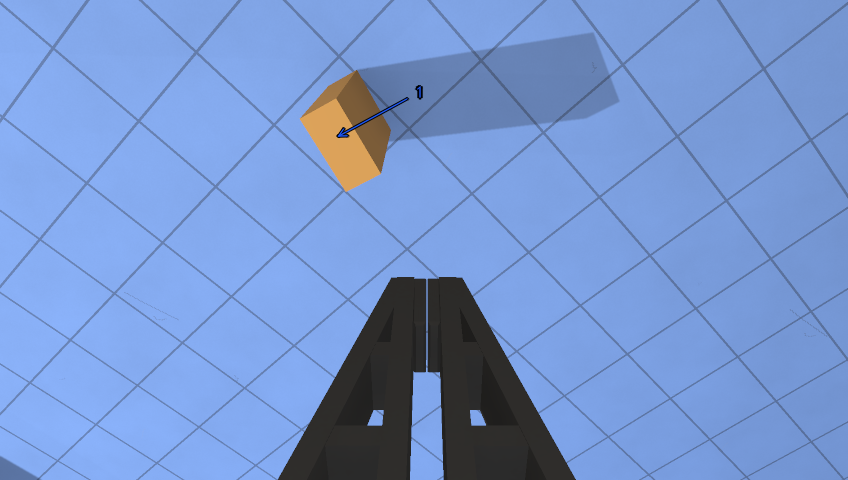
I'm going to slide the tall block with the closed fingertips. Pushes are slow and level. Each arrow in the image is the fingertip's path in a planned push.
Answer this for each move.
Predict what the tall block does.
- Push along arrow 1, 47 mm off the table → It starts to tip over.
